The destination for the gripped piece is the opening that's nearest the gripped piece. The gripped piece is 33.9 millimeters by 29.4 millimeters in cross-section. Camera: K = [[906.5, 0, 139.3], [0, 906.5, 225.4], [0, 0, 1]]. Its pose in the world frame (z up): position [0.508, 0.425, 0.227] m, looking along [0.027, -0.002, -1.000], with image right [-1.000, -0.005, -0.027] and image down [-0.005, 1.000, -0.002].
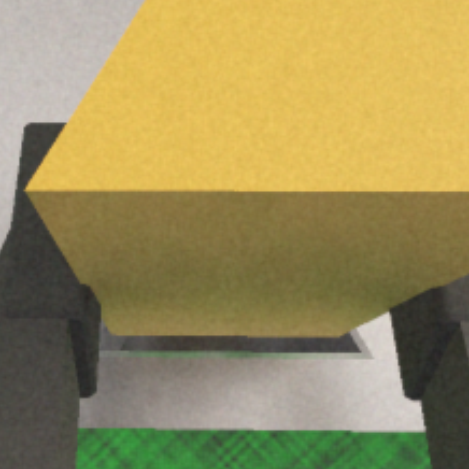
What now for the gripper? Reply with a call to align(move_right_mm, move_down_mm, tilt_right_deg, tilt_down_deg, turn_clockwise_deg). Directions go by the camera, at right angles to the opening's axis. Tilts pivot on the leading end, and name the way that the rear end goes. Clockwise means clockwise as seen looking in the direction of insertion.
align(1.1, 0.1, 0, 1, 0)
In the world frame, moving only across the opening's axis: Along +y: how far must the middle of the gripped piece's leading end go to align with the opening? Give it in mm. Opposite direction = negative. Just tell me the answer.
0.1
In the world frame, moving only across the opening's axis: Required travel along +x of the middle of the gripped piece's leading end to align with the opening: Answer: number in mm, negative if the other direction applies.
-1.1
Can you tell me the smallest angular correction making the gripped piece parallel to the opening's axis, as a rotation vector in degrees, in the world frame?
[-1, 0, 0]
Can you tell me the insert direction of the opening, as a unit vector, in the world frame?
[0.00, 0.19, -0.98]
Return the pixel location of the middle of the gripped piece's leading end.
[223, 271]
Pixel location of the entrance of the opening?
[229, 275]
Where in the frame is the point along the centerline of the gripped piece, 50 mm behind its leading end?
[256, 189]
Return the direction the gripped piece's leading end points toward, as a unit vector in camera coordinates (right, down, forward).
[0.03, 0.21, 0.98]
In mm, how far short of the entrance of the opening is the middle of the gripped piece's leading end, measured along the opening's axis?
Hard to tell when looking along the axis: roughly 0 to 14 mm. A look from the side would help.
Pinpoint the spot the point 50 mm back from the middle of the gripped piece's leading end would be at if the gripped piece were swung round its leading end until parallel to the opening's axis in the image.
[257, 197]
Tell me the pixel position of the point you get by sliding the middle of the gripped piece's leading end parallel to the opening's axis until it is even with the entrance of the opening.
[222, 274]
